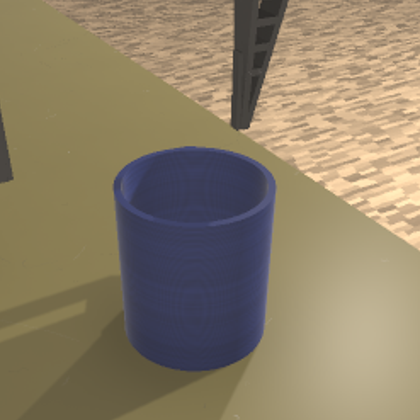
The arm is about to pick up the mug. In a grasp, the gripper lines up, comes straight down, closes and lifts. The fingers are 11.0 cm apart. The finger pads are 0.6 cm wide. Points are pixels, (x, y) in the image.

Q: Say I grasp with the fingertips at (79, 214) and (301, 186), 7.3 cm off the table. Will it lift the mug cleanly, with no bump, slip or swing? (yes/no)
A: yes
